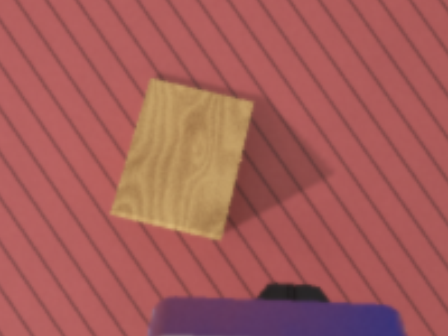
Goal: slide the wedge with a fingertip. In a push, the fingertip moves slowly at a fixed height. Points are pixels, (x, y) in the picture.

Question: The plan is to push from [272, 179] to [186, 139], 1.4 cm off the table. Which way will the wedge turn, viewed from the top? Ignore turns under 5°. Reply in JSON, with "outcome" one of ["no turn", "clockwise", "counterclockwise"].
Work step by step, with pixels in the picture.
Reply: In the picture, it goes mostly left.
The center of mass is at [181, 174].
The push's line passes above the center of mass.
Pushing left, above the center of mass, turns it counterclockwise.
Answer: {"outcome": "counterclockwise"}
